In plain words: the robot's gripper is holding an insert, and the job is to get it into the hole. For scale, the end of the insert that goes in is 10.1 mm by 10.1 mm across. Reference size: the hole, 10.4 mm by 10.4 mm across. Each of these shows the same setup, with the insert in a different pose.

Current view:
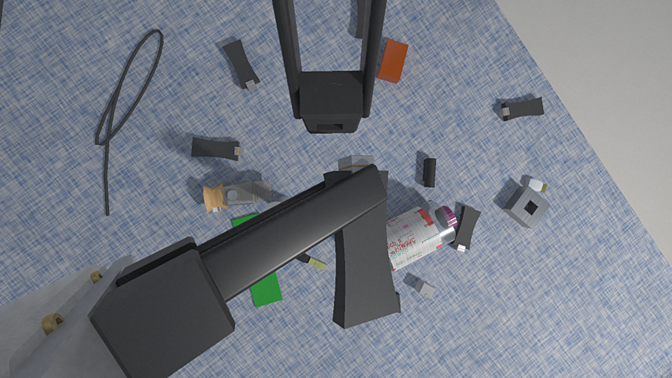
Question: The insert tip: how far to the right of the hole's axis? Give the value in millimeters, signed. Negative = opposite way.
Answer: 9.7
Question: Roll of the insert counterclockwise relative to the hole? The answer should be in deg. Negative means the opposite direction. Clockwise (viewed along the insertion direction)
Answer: -29
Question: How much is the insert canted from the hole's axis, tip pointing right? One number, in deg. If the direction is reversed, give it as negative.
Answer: -3
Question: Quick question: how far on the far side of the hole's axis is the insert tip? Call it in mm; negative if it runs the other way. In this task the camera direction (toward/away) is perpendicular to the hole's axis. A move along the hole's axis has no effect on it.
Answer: 3.2
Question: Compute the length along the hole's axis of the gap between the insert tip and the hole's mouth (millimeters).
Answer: 11.4 mm

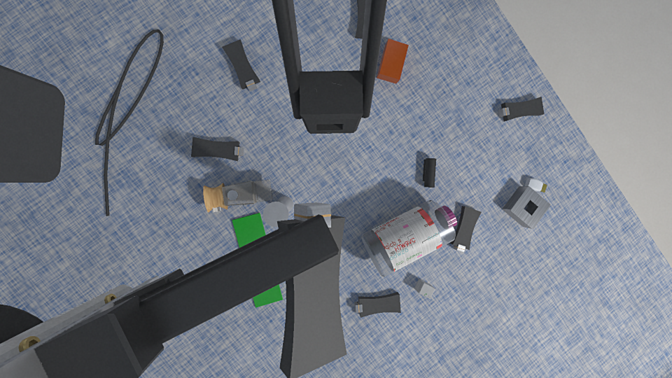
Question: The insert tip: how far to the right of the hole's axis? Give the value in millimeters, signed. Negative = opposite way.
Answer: -7.1
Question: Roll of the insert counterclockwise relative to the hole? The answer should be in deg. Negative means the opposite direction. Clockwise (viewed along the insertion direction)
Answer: -35
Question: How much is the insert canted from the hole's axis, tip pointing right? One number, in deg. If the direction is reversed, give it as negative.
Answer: 0
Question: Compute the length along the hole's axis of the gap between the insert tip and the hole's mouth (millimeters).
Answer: 29.1 mm

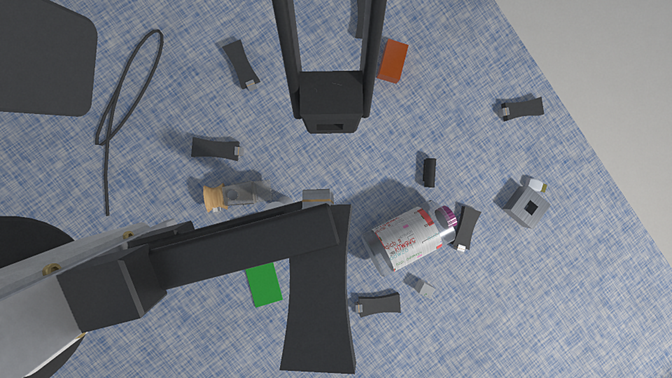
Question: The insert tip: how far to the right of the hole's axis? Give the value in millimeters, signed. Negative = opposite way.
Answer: -4.6
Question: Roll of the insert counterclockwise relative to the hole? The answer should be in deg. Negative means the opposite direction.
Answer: 8
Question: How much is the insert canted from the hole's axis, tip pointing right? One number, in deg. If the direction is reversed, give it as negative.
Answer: 1
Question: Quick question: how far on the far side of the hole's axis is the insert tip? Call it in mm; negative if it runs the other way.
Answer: 0.3
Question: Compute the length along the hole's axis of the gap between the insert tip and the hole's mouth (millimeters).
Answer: 24.3 mm

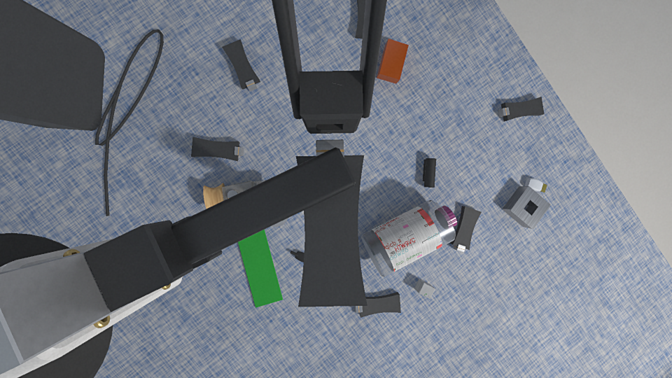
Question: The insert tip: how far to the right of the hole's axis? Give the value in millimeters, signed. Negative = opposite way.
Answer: 0.0
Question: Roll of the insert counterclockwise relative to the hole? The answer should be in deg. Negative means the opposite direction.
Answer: 0
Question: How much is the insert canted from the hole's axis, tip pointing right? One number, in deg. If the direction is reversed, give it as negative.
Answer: 0
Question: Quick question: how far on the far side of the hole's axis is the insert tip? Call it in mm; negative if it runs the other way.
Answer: 0.0
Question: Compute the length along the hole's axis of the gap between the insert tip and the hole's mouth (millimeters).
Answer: 5.6 mm
